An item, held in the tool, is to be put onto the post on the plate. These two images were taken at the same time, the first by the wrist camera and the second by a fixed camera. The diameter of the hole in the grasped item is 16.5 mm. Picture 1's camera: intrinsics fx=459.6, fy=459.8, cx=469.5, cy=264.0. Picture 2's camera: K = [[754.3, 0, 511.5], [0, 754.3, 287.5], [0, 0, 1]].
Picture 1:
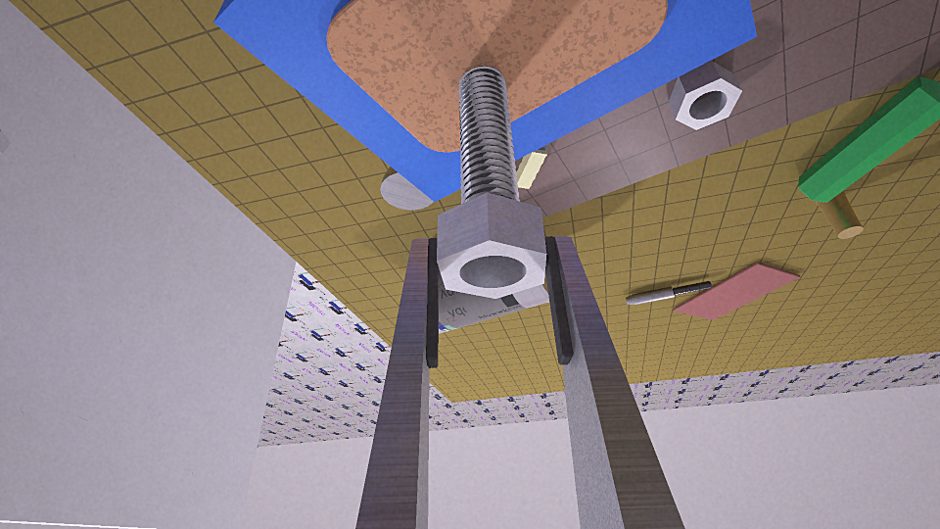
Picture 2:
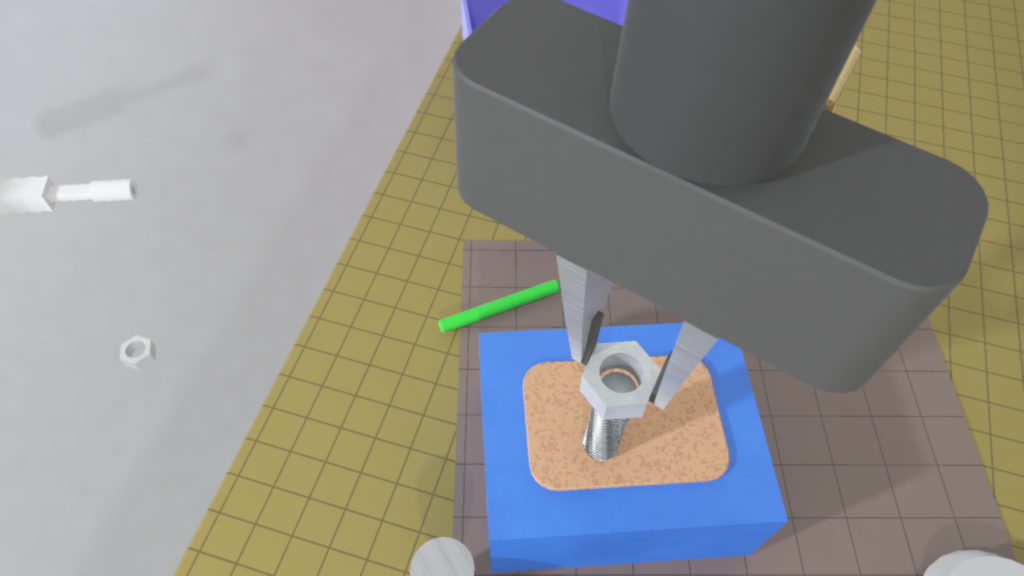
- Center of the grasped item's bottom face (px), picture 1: (490, 227)
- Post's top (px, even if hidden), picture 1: (491, 224)
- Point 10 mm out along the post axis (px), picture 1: (493, 256)
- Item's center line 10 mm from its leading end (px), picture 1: (492, 260)
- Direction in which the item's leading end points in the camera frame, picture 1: [-0.01, -0.87, 0.50]
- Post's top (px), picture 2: (617, 388)
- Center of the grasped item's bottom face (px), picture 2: (617, 387)
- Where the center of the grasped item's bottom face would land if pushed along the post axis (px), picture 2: (617, 388)
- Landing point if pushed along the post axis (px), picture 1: (490, 225)

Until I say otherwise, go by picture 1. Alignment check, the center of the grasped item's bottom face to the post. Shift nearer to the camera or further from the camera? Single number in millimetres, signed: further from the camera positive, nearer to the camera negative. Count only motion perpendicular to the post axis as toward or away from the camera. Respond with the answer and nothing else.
0

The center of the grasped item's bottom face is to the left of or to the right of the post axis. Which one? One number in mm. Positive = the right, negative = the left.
0

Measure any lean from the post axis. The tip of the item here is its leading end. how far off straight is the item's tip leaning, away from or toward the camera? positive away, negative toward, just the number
-2°

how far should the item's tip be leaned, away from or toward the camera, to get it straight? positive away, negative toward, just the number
+2°

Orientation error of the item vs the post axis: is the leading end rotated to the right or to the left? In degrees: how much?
1° right
